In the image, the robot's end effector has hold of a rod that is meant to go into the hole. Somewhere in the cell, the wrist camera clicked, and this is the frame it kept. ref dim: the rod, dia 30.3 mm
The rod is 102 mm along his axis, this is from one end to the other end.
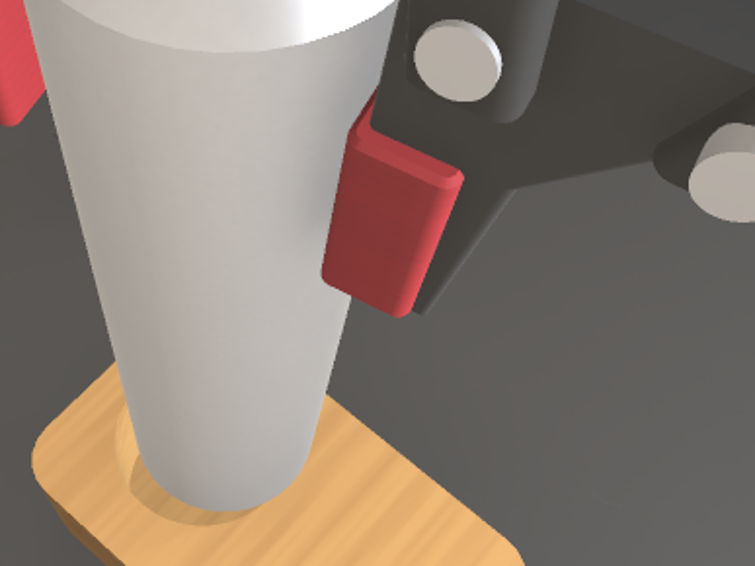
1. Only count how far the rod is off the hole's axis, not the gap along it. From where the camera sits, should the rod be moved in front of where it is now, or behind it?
in front

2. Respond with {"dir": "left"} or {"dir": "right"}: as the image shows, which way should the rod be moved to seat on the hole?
{"dir": "left"}

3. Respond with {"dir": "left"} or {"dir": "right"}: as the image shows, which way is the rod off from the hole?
{"dir": "right"}

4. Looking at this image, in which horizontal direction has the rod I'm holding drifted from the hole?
To the right.
